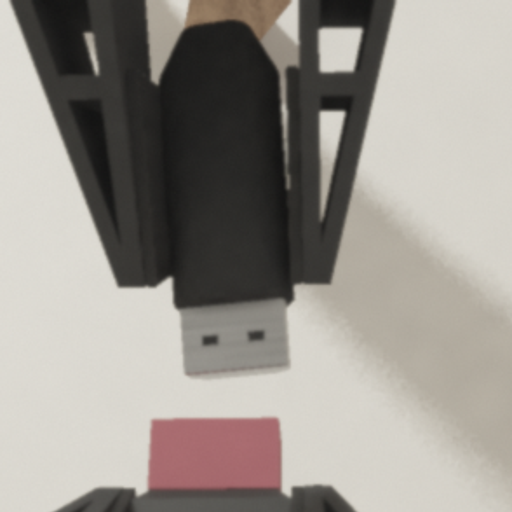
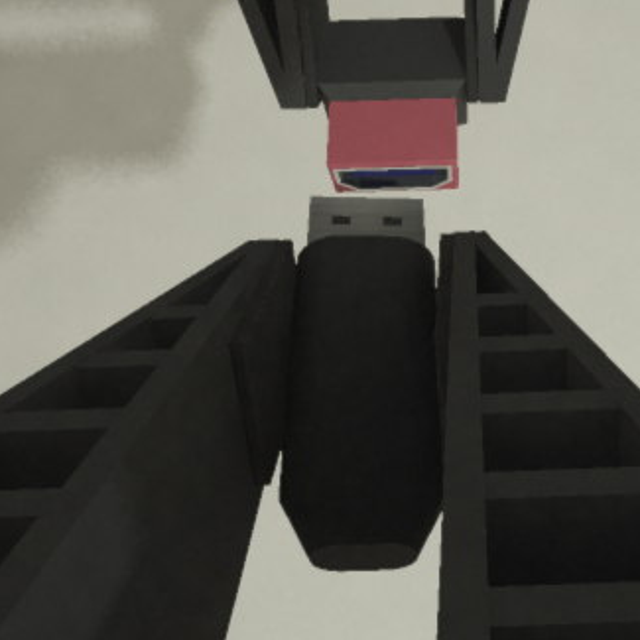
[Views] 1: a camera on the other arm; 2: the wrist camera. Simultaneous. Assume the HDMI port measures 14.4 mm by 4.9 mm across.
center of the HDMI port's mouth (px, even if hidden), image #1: (218, 428)
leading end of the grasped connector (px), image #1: (239, 373)
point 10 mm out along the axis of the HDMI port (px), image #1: (220, 362)
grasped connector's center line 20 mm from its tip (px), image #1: (229, 225)
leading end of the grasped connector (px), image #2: (367, 208)
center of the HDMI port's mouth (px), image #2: (394, 178)
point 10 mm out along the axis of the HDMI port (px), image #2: (393, 246)
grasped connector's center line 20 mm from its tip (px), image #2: (366, 336)
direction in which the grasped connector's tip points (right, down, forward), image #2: [-0.07, -0.76, 0.65]
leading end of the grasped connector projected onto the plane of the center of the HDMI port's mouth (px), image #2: (368, 165)
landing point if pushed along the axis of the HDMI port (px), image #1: (238, 416)
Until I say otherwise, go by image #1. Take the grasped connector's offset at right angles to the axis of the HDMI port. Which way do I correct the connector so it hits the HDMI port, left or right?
left
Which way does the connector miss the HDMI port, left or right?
right
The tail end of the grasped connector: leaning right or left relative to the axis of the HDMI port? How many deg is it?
5° left
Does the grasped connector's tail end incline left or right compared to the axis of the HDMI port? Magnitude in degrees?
5° left
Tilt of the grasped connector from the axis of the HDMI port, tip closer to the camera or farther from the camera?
farther
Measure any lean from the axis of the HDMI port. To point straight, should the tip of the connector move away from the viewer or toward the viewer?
toward
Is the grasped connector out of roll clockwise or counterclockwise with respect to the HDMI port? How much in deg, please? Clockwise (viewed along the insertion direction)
8° clockwise
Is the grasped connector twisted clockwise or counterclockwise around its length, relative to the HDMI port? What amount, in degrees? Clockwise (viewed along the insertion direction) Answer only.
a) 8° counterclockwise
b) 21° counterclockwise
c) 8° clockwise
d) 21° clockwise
c
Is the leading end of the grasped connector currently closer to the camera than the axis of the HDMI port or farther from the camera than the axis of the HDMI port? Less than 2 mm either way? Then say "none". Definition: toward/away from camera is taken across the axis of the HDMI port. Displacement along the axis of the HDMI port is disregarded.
closer
